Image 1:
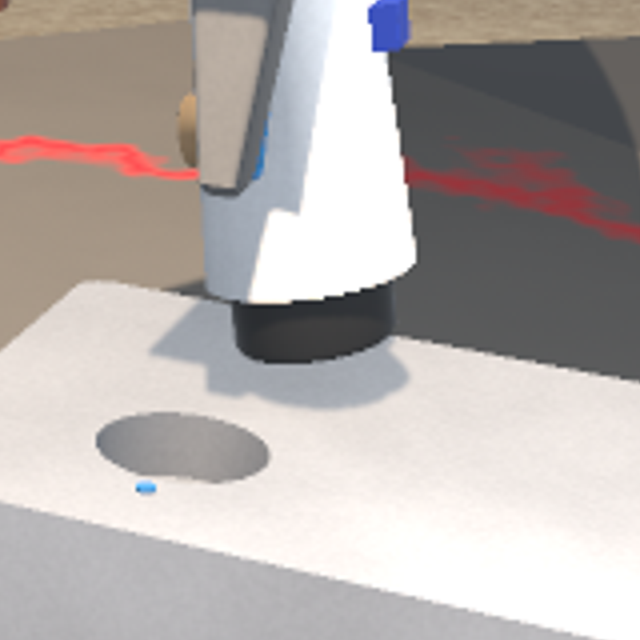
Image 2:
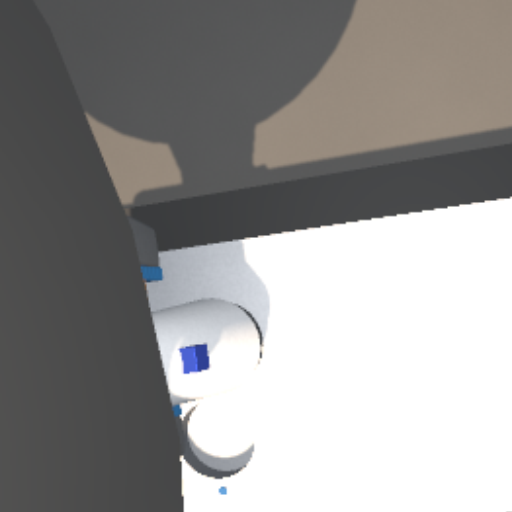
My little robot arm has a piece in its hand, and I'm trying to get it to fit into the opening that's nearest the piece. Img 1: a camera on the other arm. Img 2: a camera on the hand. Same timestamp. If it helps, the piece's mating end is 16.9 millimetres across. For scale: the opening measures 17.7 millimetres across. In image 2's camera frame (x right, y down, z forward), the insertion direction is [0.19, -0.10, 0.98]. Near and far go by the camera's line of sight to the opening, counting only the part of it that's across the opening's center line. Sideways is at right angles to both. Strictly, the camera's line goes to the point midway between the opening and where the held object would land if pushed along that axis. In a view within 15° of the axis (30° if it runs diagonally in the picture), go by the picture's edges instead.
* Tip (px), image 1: (316, 338)
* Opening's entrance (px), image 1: (182, 447)
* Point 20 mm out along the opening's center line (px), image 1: (207, 252)
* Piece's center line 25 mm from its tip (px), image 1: (291, 96)
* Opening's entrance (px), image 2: (216, 439)
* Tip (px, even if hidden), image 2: (228, 342)
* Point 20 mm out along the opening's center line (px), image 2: (189, 460)
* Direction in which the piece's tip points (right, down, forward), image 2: [0.43, -0.15, 0.89]
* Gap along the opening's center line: 5.9 mm
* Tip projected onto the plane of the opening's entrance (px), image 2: (235, 340)
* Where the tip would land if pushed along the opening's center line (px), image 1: (307, 390)
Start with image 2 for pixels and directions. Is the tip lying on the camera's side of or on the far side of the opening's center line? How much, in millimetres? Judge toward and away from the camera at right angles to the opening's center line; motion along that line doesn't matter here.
Camera's side, 14.5 mm
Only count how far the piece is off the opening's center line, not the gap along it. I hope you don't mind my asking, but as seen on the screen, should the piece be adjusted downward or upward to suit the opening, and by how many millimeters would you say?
Downward, 17.1 mm
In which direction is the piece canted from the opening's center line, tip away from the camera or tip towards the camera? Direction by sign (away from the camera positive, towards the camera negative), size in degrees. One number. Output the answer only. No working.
-14
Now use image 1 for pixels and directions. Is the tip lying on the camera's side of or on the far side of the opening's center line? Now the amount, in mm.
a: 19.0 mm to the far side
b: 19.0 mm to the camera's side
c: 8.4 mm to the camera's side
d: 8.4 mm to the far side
a
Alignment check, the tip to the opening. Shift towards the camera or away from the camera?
Towards
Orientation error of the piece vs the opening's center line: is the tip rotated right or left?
Right
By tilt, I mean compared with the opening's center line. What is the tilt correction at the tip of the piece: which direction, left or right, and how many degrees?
Left, 14°
